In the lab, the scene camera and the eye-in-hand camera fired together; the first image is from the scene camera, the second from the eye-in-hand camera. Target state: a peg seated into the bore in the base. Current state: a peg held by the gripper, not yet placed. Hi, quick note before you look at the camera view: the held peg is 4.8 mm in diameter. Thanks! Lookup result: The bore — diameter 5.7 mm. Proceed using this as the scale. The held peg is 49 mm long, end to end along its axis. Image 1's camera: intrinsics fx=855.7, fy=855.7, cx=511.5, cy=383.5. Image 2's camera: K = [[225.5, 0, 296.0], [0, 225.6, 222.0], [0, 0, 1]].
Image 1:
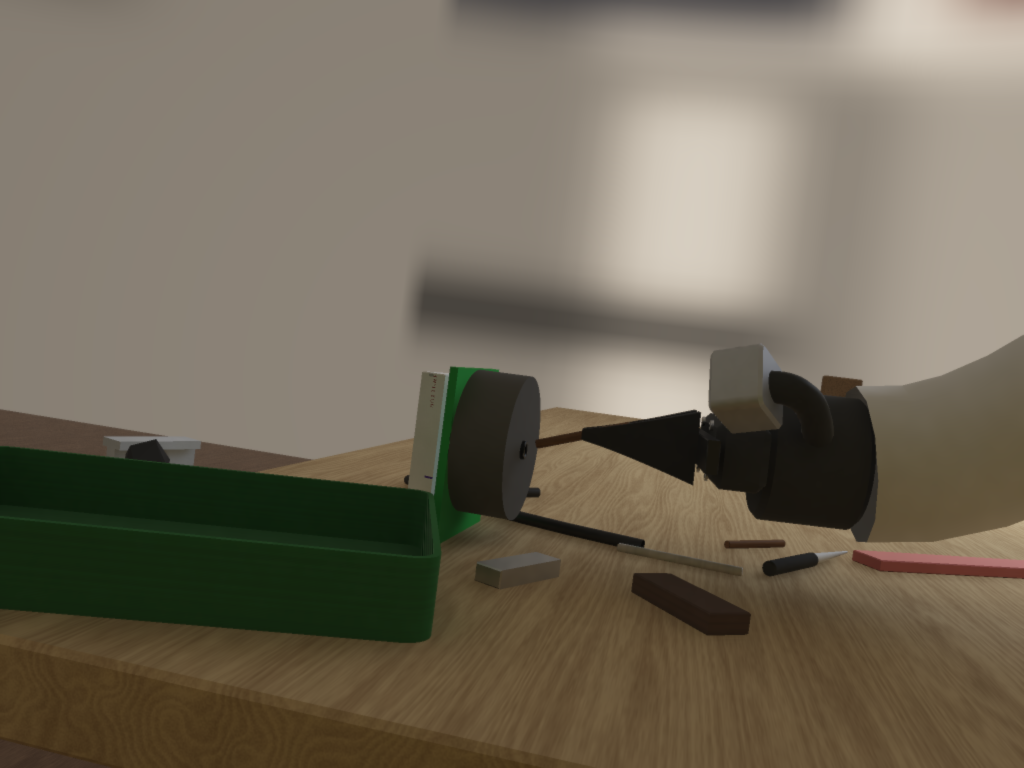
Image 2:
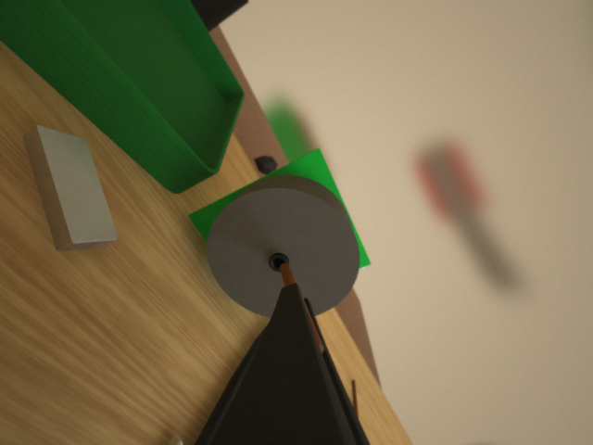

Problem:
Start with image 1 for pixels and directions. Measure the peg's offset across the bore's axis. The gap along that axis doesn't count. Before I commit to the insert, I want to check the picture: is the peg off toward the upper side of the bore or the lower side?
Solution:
It's off toward the upper side in the picture.
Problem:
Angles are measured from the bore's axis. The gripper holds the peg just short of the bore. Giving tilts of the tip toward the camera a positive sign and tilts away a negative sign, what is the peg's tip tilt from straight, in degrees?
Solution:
-3°
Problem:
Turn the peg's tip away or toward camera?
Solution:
toward
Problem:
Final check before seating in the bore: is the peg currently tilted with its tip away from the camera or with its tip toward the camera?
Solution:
It is tilted with its tip 3° away from the camera.
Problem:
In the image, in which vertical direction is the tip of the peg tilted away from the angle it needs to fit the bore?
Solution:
Down
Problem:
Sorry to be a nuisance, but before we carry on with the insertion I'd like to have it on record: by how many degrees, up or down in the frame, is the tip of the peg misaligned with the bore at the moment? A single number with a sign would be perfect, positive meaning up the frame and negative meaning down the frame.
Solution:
-19°
